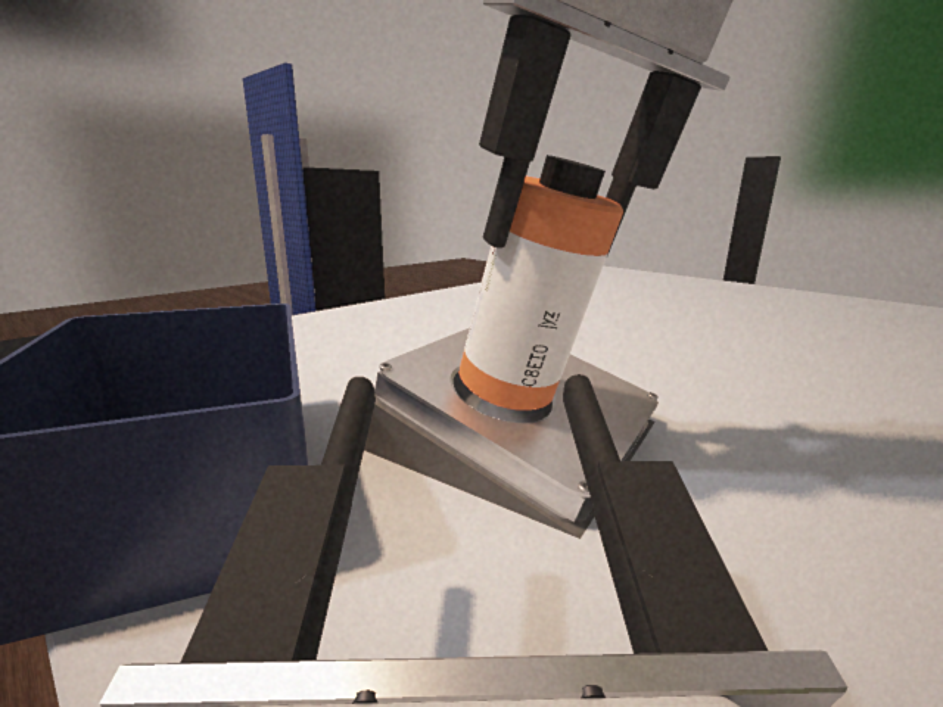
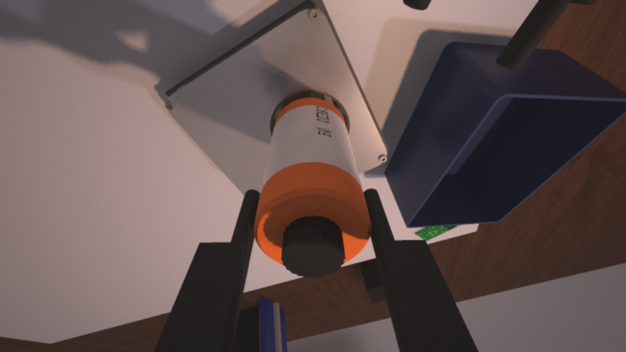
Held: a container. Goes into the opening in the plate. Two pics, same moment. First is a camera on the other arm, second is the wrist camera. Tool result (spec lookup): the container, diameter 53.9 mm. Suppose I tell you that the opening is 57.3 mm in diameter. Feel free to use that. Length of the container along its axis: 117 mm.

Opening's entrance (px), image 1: (503, 389)
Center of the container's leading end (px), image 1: (505, 383)
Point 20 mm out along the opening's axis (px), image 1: (513, 358)
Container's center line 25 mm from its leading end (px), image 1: (518, 344)
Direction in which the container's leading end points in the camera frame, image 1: [-0.23, 0.86, 0.45]
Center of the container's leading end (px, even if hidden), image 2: (310, 131)
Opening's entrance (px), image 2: (310, 129)
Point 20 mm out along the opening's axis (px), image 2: (310, 141)
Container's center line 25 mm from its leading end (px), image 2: (310, 148)
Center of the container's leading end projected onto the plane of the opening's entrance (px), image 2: (310, 128)
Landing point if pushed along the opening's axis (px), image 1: (503, 389)

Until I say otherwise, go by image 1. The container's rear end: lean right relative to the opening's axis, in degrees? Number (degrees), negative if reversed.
+0.1

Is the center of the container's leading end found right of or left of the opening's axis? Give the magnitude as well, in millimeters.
0.1 mm right
